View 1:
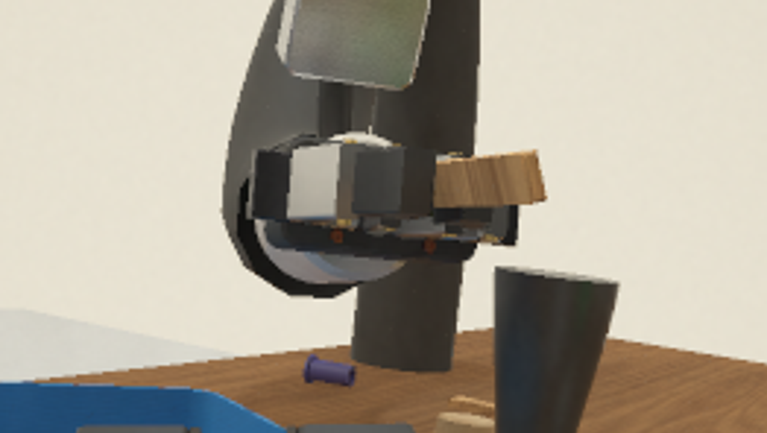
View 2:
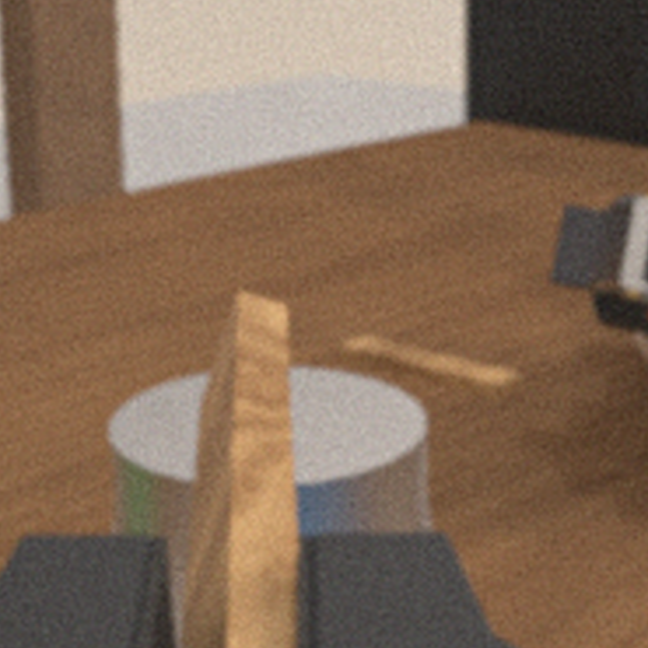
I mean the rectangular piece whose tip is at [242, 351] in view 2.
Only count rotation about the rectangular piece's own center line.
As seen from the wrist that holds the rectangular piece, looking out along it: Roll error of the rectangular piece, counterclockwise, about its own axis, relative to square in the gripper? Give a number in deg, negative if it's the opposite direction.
-20
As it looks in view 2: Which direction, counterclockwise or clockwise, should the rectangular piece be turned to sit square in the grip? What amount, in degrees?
Counterclockwise, 20 degrees
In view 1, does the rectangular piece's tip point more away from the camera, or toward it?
Toward
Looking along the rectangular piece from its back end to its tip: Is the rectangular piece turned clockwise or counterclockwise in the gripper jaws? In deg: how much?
Clockwise, 20 degrees
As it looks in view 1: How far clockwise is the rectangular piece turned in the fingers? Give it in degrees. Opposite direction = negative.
-20
